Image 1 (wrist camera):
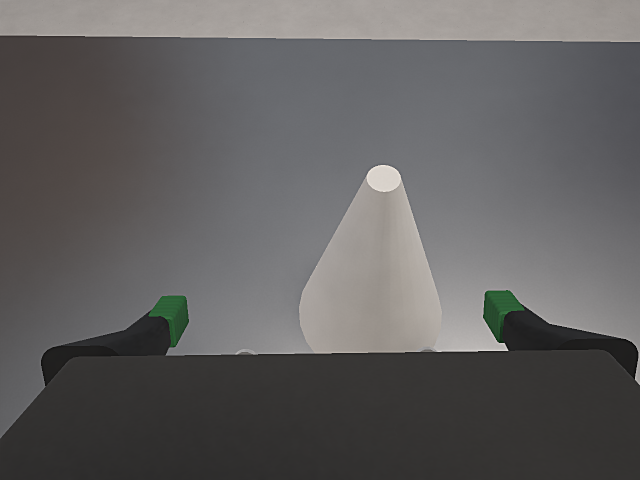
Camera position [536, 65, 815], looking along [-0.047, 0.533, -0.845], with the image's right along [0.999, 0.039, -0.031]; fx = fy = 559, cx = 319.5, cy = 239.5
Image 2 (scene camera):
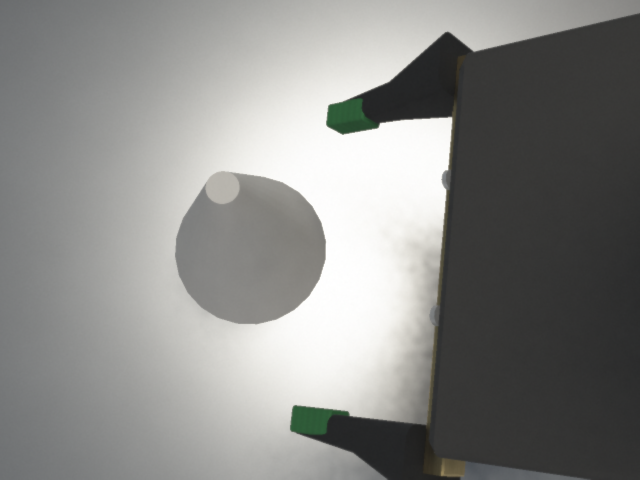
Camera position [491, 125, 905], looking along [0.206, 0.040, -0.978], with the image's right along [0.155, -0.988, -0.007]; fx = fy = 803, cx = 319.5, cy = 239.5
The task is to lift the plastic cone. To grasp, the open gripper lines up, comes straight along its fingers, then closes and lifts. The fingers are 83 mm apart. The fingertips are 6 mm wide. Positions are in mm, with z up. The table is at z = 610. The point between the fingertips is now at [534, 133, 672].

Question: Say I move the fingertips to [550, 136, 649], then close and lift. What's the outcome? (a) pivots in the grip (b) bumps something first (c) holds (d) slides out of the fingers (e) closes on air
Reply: e

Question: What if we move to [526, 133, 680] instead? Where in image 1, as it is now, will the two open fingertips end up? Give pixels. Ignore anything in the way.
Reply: [152, 295] and [460, 290]

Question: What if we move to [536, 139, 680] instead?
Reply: [192, 277] and [495, 272]

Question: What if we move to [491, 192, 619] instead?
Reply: [140, 233] and [336, 229]

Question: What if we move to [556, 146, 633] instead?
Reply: [281, 326] and [520, 322]

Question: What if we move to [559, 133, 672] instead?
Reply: [276, 311] and [574, 306]

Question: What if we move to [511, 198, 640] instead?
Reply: [176, 193] and [387, 189]
